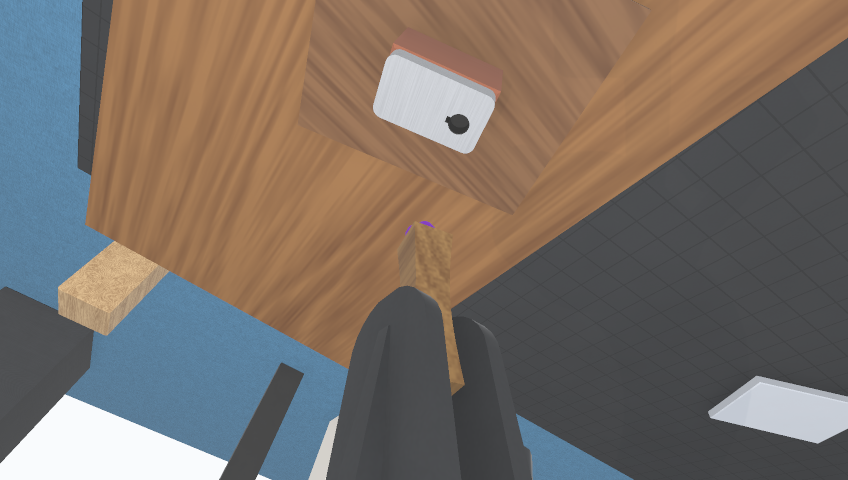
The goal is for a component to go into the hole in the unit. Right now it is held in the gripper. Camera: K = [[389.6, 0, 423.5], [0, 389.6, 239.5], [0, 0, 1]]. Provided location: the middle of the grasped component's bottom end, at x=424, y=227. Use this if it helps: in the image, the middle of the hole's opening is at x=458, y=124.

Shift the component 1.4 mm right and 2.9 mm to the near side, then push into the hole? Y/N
No. Swing the component's tail end 11° left, pivoting on its leading end. Roll it 5° counterclockwise, as seen from its tail end. Then make that move, and guide it straight in.

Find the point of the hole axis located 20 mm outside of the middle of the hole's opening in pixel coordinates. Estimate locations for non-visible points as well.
x=451, y=149

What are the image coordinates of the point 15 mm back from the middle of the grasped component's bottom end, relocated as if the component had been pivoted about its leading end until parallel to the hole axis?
x=412, y=266

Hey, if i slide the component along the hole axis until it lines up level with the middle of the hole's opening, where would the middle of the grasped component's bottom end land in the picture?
x=453, y=130

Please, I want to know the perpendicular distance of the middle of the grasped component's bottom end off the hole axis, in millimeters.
3.2

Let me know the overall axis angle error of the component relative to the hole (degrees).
11
